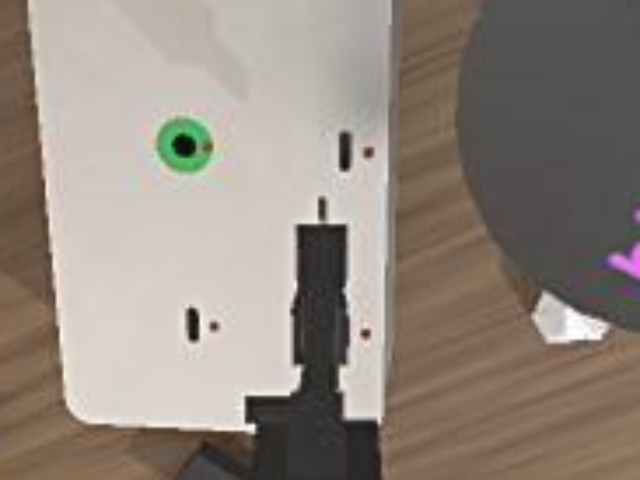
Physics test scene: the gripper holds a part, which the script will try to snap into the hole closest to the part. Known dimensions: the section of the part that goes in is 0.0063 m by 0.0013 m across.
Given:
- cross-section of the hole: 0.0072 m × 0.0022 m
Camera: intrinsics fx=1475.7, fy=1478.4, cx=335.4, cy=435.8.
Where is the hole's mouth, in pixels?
(345, 151)
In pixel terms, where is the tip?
(322, 212)
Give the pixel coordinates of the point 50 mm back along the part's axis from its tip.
(319, 372)
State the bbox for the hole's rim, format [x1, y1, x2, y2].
[338, 131, 351, 171]
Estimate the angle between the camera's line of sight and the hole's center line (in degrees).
19°
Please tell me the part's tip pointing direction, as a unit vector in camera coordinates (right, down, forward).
[0.00, -0.55, 0.83]
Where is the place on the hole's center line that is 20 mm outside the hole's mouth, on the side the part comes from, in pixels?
(333, 190)
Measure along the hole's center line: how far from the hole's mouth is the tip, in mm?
22.6 mm
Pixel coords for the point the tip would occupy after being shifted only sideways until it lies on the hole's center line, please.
(331, 195)
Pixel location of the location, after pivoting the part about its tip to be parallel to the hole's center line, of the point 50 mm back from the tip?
(281, 344)
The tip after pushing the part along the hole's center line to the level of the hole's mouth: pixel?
(336, 167)
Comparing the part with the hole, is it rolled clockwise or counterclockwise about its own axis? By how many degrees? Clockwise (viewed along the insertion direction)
0°
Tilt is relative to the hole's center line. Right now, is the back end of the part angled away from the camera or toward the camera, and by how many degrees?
Away from the camera, 3 degrees
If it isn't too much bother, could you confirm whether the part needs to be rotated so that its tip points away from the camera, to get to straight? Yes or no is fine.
Yes
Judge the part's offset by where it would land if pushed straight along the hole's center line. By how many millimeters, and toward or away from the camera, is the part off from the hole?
3.3 mm away from the camera.
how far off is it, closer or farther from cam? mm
farther, 3.3 mm
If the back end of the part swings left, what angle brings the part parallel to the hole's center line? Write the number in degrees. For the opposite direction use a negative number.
7
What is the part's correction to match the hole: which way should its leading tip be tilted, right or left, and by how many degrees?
Right, 7 degrees
